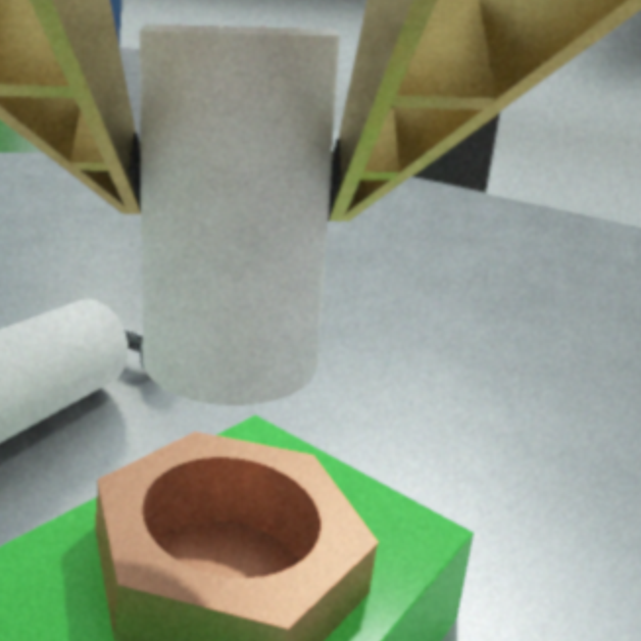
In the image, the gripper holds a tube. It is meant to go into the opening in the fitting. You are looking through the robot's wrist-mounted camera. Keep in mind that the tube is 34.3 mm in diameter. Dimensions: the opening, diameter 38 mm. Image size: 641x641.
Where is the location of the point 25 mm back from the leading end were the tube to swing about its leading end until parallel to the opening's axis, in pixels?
[242, 233]

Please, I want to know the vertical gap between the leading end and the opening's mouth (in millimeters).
36 mm

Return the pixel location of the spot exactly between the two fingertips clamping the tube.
[235, 199]

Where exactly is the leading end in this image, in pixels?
[230, 356]

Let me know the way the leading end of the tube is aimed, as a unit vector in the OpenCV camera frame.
[-0.02, 0.97, 0.26]

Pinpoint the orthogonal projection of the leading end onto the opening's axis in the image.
[248, 351]

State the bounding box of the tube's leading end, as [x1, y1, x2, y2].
[143, 318, 317, 405]

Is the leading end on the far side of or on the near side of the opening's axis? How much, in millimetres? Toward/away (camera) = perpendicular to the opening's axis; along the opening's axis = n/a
near side, 3 mm

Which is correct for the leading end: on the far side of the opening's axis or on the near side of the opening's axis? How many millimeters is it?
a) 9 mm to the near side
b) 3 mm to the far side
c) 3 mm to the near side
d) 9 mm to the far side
c

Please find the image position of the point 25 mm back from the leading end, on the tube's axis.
[233, 235]

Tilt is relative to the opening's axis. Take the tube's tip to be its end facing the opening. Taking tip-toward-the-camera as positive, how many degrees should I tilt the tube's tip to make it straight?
4 degrees

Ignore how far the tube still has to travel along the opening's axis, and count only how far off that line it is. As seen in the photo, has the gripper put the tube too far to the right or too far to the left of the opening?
It has put it too far to the left.

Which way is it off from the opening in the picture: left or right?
Left

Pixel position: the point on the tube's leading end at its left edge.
[144, 351]

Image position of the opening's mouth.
[231, 509]

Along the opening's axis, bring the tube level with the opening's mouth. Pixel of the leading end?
[214, 516]
